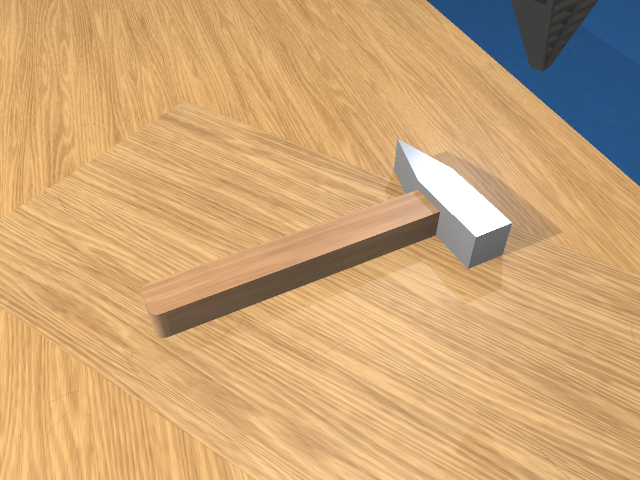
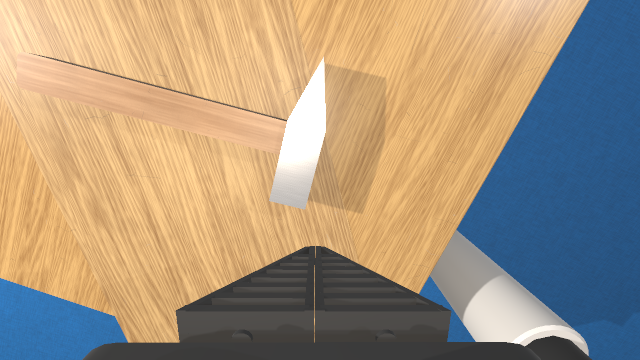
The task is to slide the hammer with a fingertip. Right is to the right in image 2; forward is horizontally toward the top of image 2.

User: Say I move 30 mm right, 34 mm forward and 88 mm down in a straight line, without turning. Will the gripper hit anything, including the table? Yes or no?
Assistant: No
